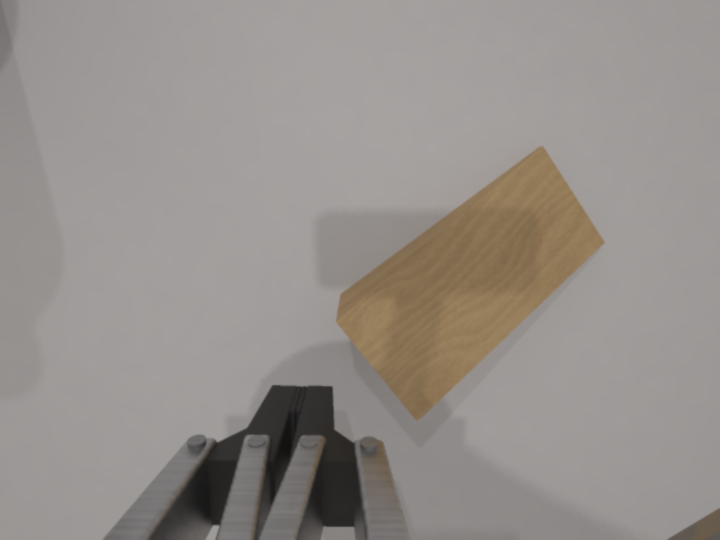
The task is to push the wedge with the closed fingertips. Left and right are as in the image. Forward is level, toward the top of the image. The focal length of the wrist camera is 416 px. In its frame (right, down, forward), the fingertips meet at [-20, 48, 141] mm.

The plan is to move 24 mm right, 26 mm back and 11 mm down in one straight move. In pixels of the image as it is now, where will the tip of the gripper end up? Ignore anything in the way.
[371, 457]

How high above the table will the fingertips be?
11 mm

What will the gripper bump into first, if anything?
Nothing

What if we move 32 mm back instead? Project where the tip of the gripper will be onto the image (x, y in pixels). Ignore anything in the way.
[305, 491]

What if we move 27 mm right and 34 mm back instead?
[381, 498]
